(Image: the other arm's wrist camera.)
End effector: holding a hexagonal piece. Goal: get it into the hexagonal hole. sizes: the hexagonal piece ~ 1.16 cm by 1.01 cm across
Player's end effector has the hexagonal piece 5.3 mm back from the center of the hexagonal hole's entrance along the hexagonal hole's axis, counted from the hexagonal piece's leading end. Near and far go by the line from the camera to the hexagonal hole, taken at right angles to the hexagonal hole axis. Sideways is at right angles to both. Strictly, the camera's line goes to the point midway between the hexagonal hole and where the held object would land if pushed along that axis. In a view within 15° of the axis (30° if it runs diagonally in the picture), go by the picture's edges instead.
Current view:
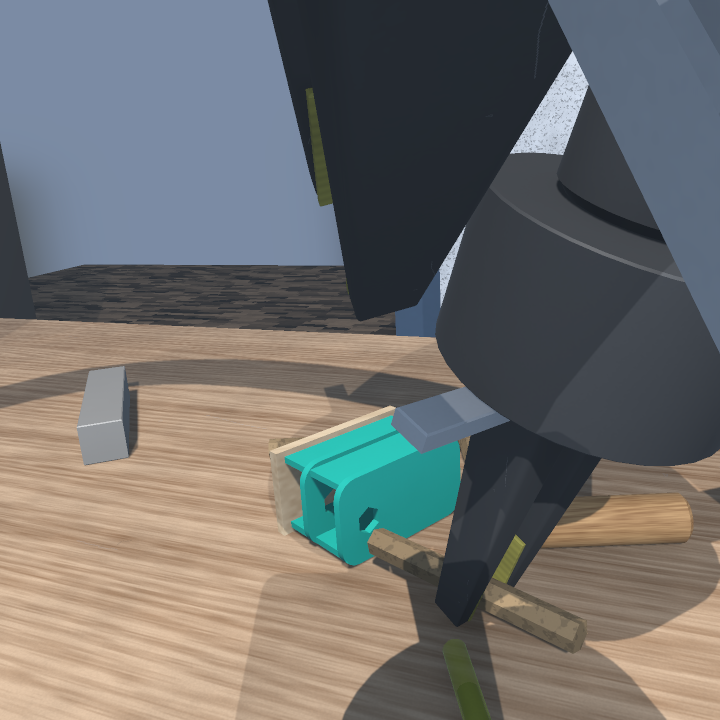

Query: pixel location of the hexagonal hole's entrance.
(369, 520)
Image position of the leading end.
(376, 540)
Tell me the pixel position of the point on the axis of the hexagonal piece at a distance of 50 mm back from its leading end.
(478, 589)
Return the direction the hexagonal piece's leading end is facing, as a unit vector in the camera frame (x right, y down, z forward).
[-0.73, -0.18, 0.66]
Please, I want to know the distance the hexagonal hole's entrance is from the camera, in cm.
29.0 cm
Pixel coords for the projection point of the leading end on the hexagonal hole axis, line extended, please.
(377, 524)
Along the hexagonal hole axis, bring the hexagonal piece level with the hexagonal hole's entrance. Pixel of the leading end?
(367, 535)
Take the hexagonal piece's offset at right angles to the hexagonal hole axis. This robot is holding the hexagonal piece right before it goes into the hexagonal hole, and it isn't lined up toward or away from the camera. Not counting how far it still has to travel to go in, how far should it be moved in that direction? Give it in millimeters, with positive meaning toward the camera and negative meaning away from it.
+4 mm
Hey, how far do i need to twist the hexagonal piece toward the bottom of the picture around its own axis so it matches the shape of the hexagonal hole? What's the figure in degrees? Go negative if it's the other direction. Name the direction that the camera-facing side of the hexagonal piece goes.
-10
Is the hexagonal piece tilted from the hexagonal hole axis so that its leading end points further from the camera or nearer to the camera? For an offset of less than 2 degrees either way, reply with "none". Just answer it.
nearer
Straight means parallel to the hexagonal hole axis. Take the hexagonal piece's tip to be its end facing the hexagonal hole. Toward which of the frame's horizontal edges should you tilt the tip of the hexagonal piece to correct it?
Toward the top edge
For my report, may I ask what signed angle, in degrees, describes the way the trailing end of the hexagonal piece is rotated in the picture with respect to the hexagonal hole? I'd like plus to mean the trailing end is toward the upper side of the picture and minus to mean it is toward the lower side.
+4°
